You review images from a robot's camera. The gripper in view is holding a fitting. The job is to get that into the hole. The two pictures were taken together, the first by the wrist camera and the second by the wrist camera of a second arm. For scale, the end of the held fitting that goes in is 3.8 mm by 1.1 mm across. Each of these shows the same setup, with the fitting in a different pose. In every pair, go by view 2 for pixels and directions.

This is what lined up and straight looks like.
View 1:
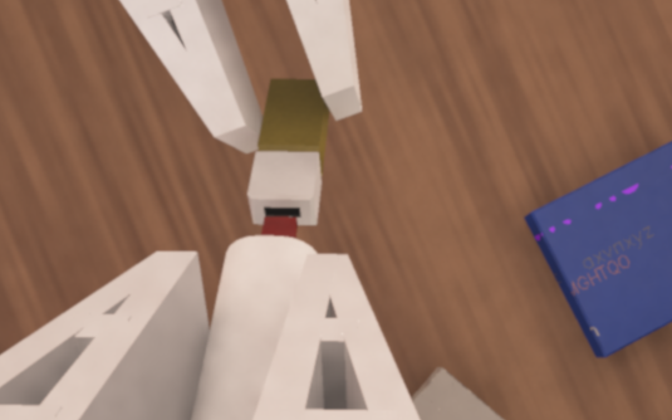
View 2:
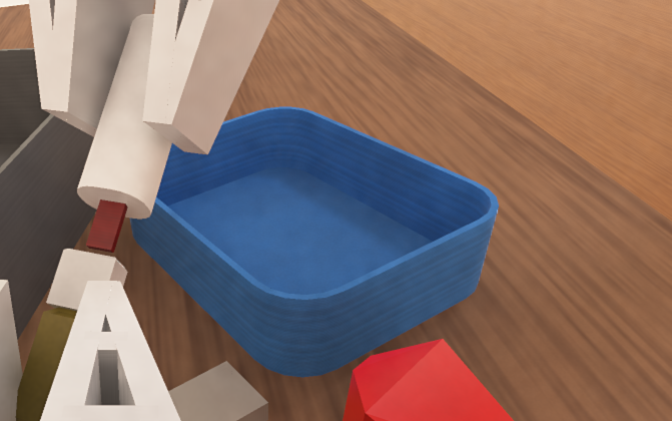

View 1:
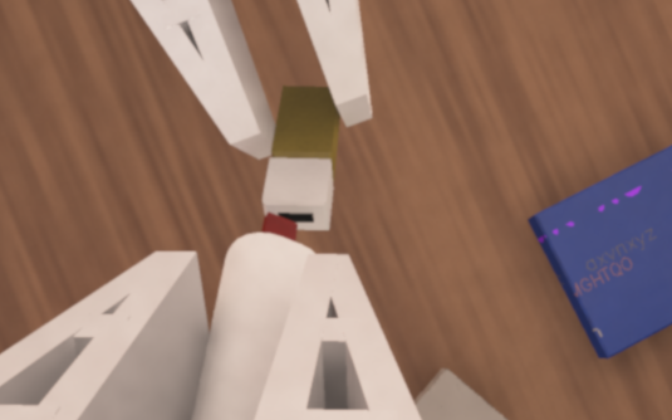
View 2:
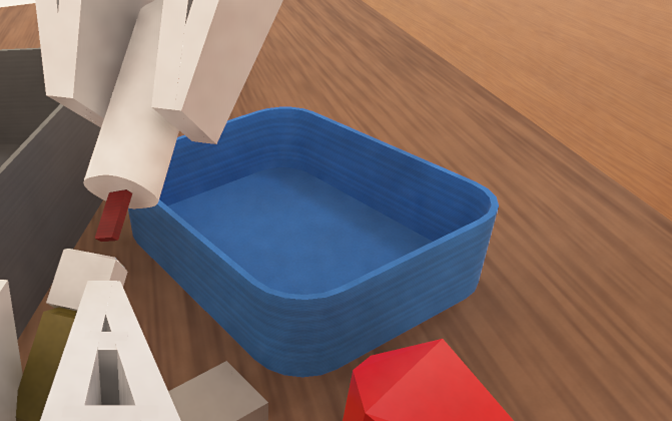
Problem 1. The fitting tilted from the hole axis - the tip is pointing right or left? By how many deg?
0°
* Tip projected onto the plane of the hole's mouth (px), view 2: (101, 255)

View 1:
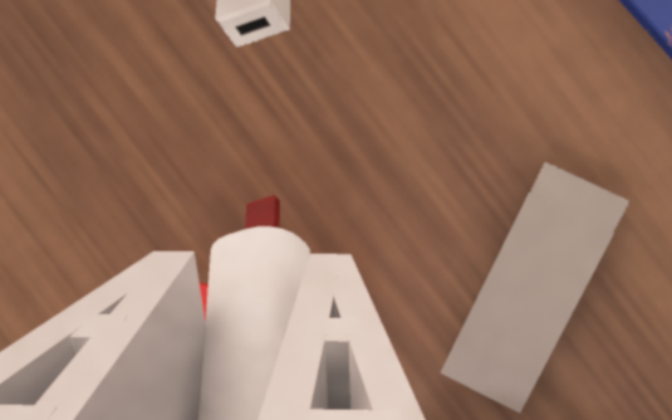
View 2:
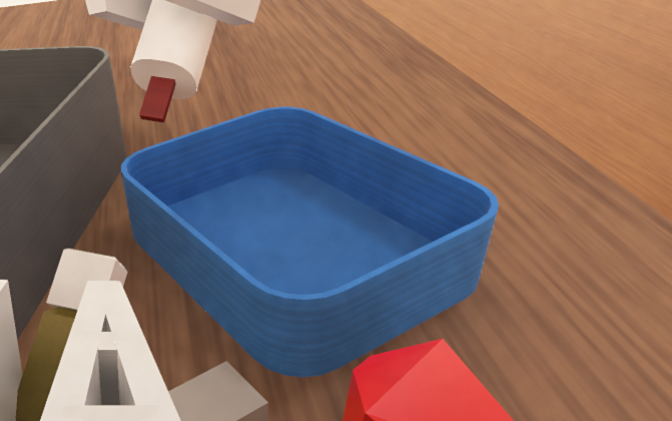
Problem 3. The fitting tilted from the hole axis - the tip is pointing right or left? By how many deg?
0°
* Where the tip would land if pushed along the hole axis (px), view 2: (106, 267)

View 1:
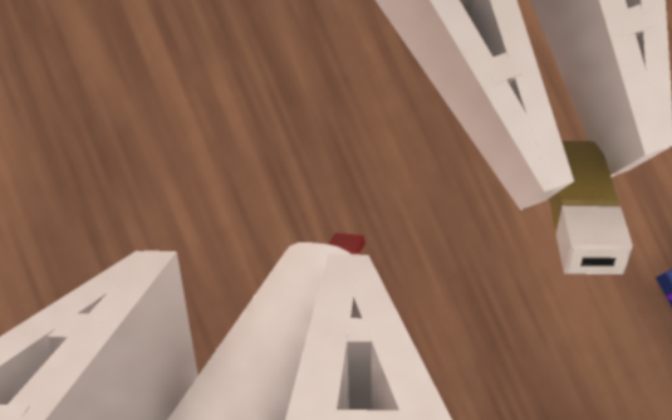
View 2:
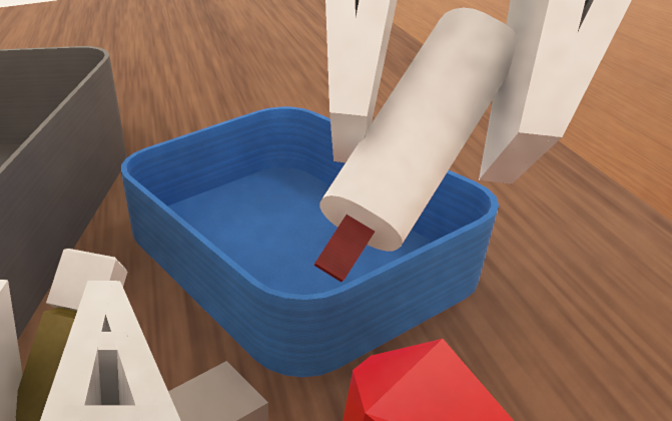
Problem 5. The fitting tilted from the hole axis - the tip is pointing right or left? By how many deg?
Left, 19°
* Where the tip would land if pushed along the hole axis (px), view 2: (324, 289)
